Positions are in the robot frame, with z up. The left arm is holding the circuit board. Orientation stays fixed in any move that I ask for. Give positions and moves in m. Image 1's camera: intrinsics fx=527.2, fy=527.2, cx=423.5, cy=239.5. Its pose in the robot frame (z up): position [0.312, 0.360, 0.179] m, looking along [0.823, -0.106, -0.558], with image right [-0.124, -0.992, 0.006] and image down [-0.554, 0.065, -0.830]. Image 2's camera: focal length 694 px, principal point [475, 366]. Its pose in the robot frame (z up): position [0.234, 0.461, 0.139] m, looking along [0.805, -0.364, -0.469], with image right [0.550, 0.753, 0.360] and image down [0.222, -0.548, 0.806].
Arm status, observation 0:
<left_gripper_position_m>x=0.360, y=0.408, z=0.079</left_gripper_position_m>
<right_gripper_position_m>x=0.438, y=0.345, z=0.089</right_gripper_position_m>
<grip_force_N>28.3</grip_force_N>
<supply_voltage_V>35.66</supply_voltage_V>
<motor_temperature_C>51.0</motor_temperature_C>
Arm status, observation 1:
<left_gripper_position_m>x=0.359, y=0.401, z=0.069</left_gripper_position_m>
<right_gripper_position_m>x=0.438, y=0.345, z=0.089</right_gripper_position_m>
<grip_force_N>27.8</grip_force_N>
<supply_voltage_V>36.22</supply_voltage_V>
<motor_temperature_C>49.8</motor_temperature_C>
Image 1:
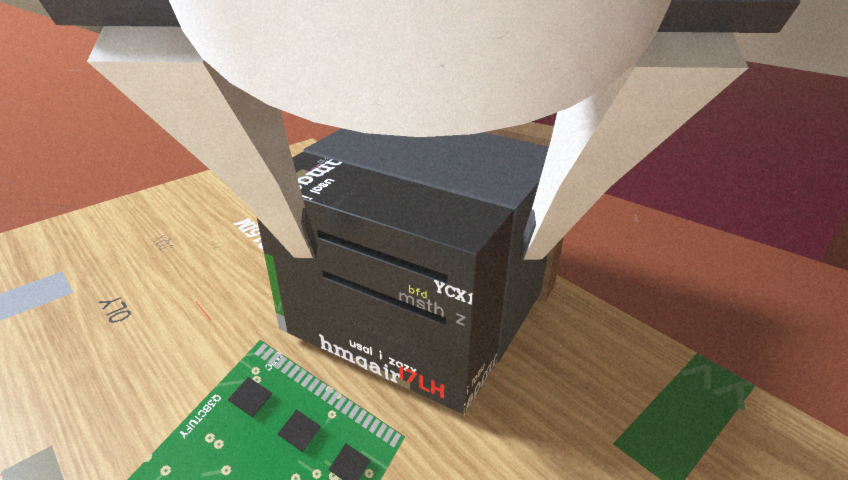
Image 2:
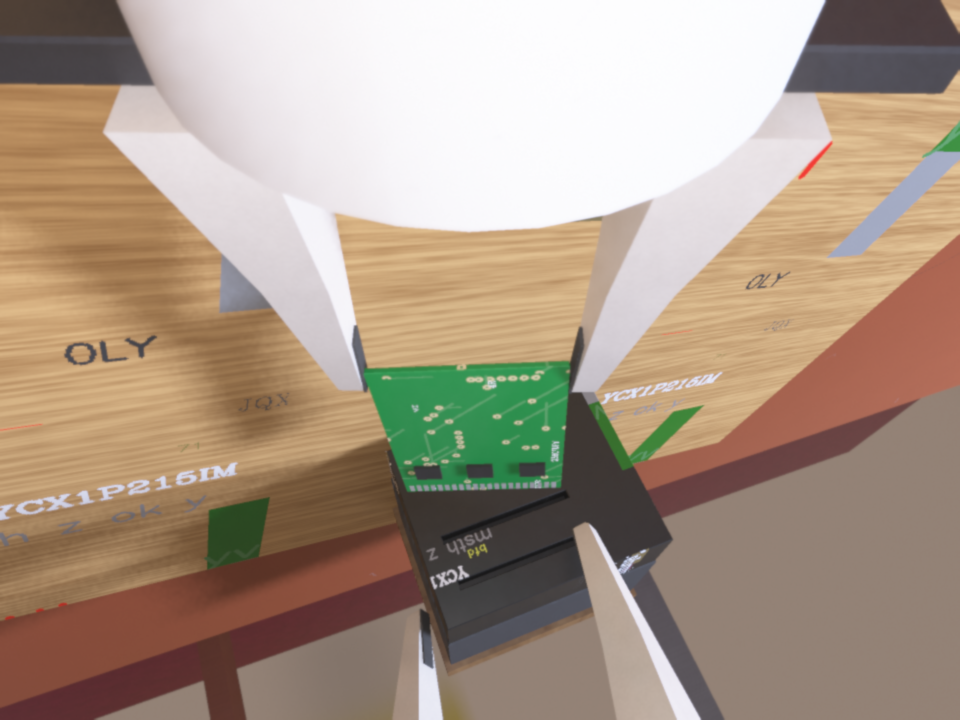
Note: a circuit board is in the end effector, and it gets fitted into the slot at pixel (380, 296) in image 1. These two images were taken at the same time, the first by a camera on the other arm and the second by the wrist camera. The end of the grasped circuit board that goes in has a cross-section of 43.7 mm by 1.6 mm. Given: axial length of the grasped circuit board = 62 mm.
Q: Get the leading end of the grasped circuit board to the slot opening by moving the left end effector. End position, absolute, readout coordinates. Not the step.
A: x=0.393, y=0.387, z=0.069
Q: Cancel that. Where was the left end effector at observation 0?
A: x=0.360, y=0.408, z=0.079
